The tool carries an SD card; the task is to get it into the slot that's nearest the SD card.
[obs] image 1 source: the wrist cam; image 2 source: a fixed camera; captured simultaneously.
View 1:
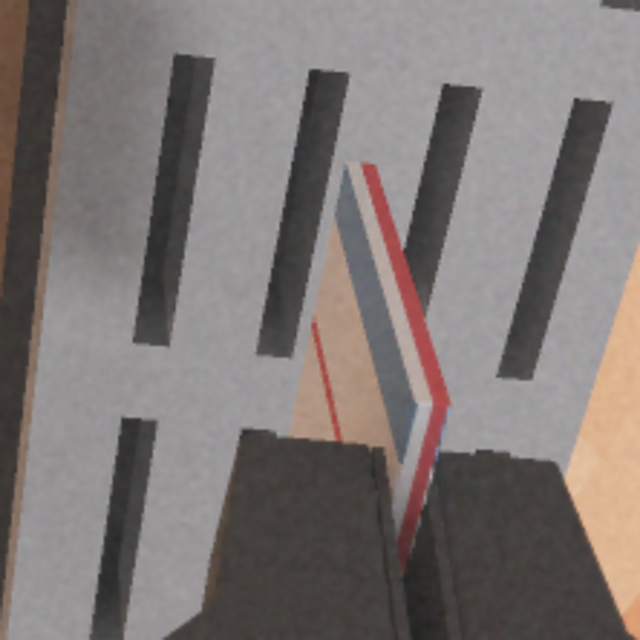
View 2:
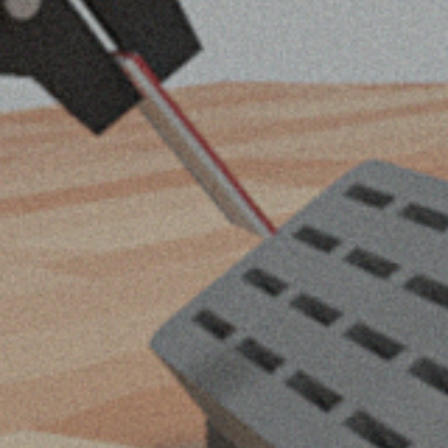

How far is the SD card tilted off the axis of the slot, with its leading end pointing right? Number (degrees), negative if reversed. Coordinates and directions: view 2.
0
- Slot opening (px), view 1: (300, 220)
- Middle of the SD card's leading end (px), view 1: (327, 313)
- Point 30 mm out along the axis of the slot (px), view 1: (348, 422)
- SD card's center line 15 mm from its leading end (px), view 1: (353, 422)
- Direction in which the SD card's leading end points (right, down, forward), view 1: [-0.03, -0.59, 0.81]
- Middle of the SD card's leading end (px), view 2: (254, 228)
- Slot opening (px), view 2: (314, 308)
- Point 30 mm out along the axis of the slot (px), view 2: (188, 149)
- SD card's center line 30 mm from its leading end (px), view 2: (125, 67)
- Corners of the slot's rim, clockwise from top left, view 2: (286, 304), (302, 291), (345, 313), (327, 328)
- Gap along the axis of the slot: 15.0 mm
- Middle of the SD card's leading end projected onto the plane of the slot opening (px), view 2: (316, 307)
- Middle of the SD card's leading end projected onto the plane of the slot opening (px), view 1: (305, 221)
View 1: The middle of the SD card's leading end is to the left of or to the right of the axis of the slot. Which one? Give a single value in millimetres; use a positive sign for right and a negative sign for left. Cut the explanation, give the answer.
0.4
